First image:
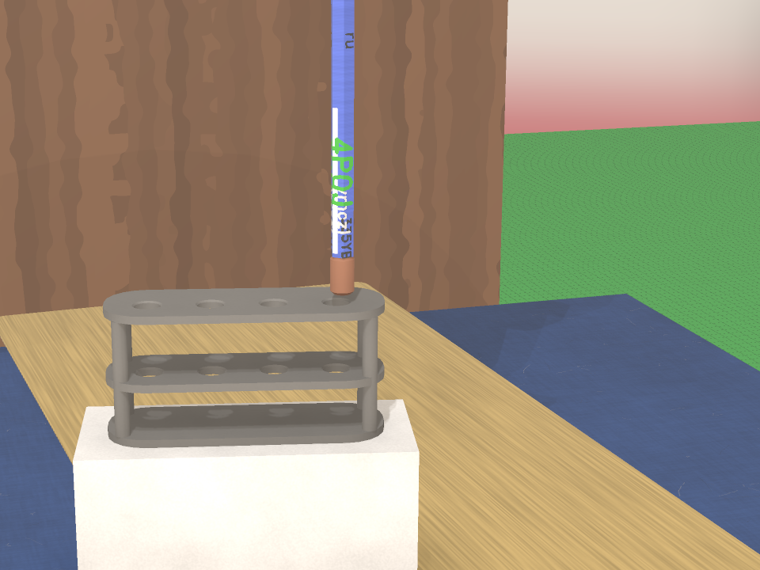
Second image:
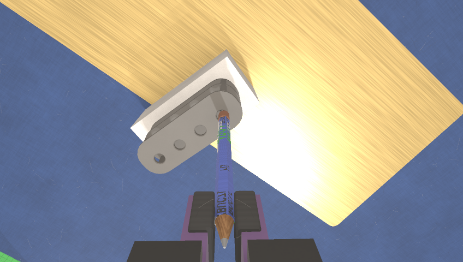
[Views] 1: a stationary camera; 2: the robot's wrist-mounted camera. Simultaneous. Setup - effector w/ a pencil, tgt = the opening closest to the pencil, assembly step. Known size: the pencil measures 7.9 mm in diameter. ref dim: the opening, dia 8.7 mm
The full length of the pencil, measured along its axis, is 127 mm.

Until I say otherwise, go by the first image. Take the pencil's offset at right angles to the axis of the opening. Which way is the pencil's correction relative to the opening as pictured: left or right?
Left

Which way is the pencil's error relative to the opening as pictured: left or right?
Right
